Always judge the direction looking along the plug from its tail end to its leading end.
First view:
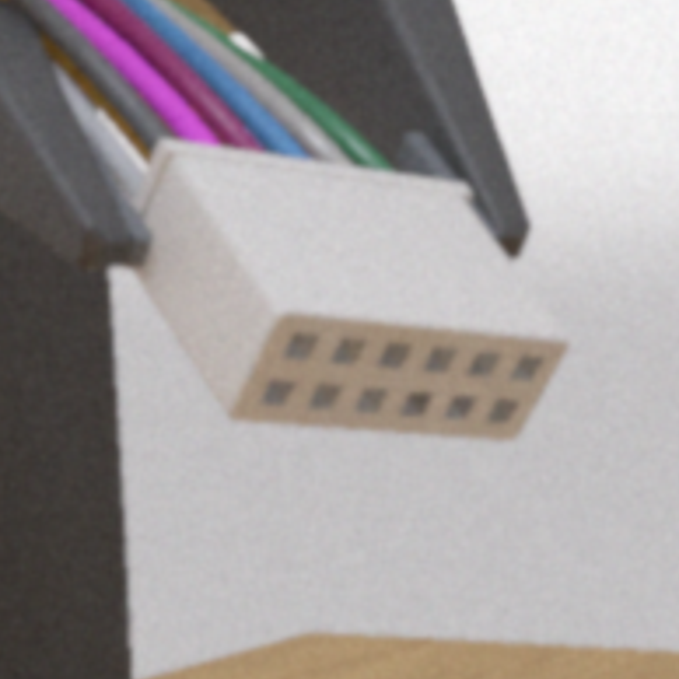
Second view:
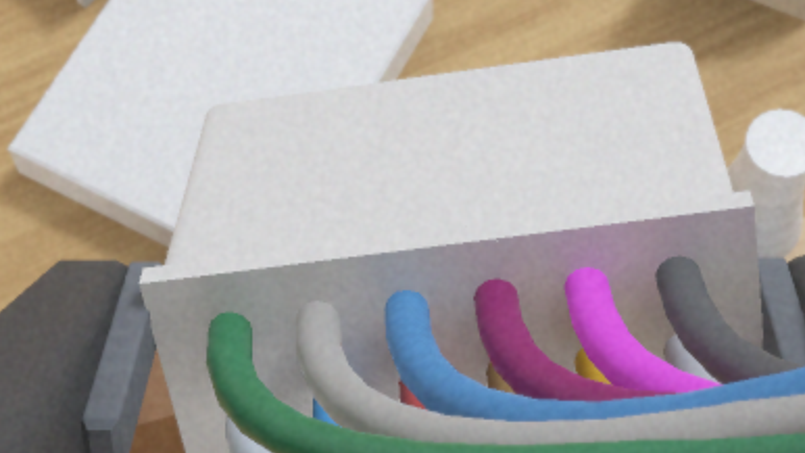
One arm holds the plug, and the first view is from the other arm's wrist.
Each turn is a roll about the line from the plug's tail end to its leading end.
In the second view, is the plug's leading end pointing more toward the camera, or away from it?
away
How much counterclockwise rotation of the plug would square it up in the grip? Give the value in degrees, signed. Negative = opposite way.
-8
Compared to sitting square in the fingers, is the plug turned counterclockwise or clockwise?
counterclockwise
